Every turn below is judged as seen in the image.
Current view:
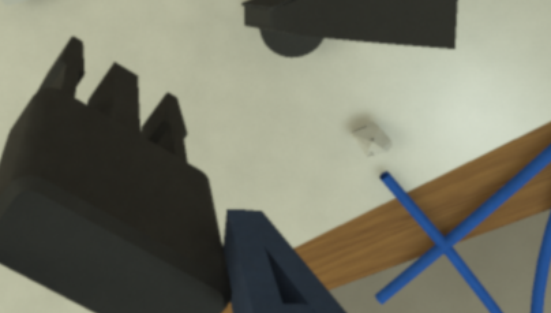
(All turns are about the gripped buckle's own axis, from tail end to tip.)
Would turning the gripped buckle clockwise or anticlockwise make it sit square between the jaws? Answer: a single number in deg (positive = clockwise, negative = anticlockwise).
-30.6
